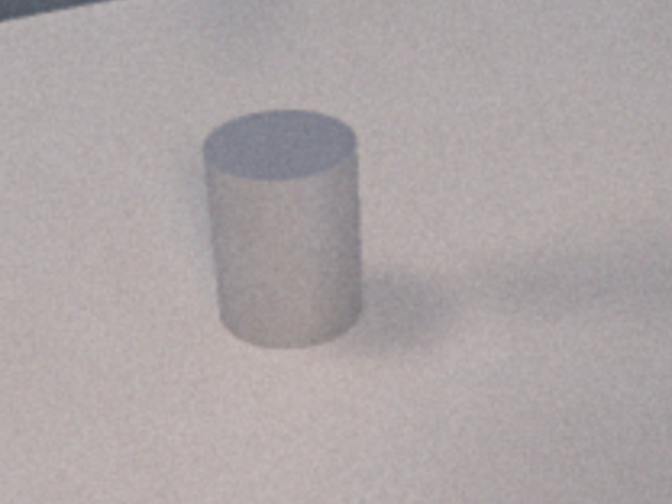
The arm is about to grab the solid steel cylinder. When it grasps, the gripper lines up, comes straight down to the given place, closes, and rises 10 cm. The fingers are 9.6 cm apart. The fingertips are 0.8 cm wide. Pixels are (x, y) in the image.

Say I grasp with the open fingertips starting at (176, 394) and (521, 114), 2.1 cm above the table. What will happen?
The fingers miss it, and close on air.
